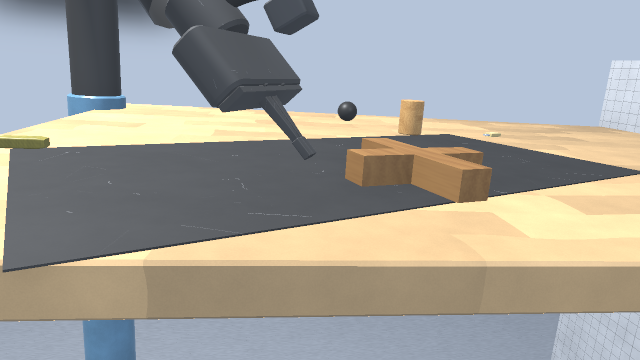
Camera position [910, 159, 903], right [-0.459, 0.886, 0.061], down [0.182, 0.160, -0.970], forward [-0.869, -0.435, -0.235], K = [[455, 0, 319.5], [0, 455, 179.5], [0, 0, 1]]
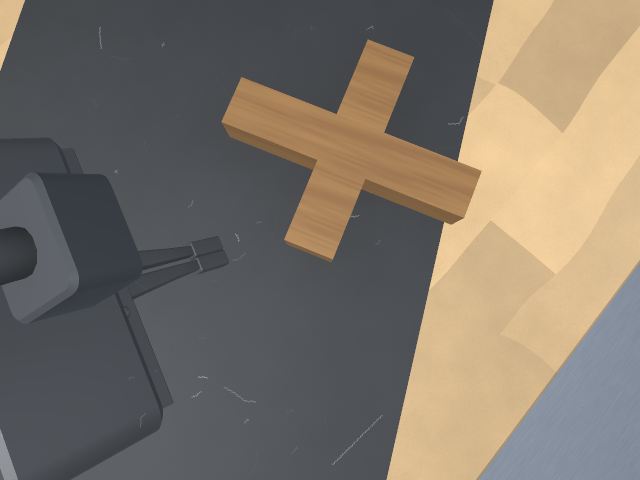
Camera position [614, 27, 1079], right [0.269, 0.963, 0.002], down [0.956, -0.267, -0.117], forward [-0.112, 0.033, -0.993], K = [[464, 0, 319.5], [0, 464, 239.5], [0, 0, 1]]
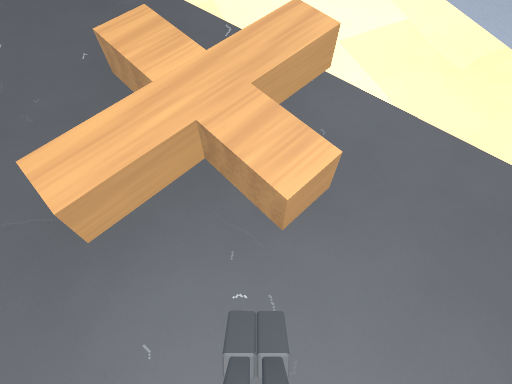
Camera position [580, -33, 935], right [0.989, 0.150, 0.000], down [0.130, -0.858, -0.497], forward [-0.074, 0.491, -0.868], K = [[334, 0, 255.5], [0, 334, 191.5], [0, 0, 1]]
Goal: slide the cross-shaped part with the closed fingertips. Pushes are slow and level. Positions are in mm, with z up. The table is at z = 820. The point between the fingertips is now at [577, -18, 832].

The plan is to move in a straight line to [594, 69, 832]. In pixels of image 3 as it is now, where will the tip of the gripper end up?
[326, 107]

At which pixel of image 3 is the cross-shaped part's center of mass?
[205, 104]

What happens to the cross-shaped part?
It slides, and turns counterclockwise by about 35° (seen from above).
